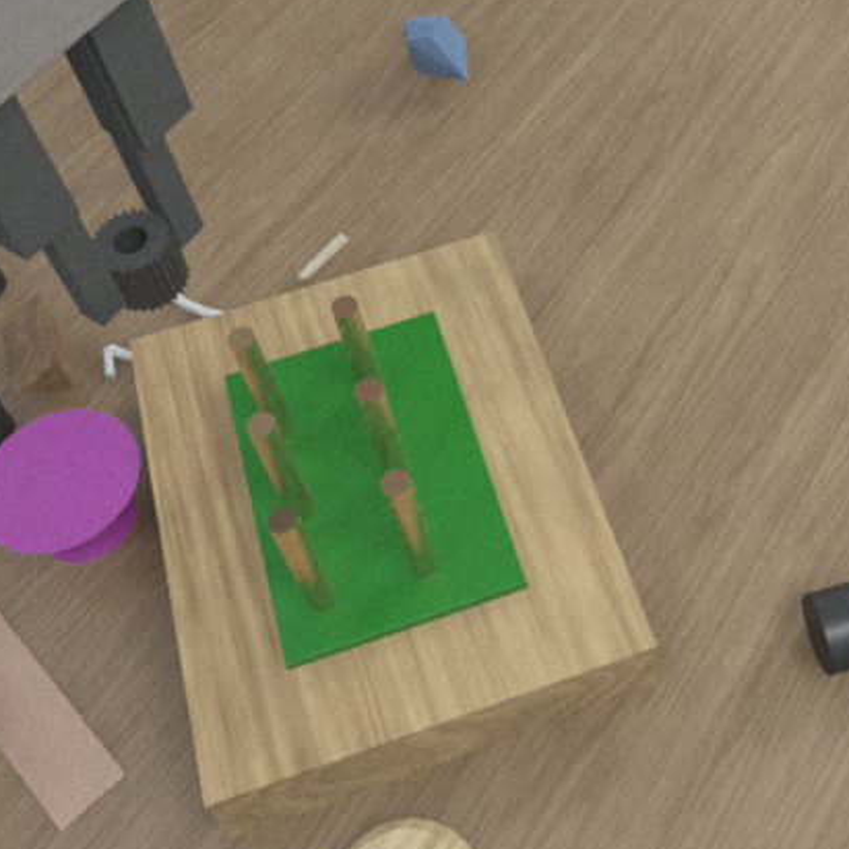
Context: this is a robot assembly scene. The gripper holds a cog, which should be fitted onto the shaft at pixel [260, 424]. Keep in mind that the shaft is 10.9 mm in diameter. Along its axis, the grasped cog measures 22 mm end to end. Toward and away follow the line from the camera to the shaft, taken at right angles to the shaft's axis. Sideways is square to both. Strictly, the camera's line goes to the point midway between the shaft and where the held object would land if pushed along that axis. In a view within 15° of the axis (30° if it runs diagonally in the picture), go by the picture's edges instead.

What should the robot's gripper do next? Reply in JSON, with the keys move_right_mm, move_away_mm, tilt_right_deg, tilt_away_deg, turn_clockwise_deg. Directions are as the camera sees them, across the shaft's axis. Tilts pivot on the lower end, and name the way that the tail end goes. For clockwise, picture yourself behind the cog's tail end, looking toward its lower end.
{"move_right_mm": 11.7, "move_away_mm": -14.6, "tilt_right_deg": 0, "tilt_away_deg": 1, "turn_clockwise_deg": 0}

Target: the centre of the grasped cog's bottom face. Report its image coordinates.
(150,280)

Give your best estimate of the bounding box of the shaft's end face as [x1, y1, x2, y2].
[246, 411, 275, 436]

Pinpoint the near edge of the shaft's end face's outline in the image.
(266,435)

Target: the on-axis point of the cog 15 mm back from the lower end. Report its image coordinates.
(137,253)

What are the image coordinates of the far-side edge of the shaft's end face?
(255,413)

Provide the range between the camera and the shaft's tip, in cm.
52.8 cm

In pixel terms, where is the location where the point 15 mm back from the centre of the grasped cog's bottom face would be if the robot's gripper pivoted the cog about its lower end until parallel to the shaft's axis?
(136,253)

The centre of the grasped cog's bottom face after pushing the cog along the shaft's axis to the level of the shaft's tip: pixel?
(217,410)
